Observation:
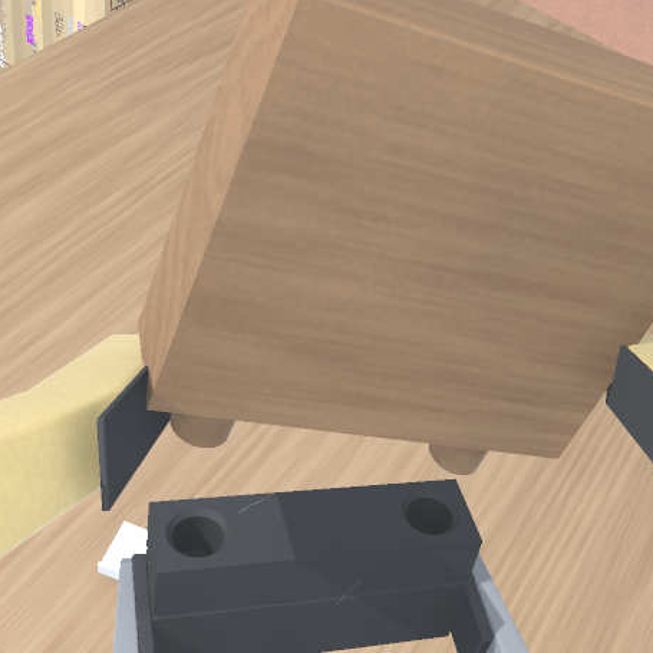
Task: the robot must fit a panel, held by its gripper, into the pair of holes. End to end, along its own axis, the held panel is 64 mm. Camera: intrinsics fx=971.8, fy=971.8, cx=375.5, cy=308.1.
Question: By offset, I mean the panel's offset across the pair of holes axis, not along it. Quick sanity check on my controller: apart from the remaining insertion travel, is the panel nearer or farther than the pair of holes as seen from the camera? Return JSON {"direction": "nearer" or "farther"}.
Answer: {"direction": "nearer"}

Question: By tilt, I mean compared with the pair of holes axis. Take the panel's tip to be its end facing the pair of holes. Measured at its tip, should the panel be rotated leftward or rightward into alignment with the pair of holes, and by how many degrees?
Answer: Rightward, 12.3°

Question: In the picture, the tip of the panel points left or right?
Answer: left

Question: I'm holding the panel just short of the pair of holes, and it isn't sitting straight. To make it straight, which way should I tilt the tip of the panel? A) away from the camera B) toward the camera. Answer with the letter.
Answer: A

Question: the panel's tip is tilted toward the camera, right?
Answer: yes

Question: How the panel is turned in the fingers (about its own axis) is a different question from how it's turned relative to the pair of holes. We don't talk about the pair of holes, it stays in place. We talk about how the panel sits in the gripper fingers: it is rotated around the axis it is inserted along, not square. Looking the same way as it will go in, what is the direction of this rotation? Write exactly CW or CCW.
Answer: CCW

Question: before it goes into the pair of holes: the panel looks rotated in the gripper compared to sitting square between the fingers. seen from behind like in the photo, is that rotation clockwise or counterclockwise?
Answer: counterclockwise

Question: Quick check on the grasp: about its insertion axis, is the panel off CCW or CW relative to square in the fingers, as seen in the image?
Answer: CCW
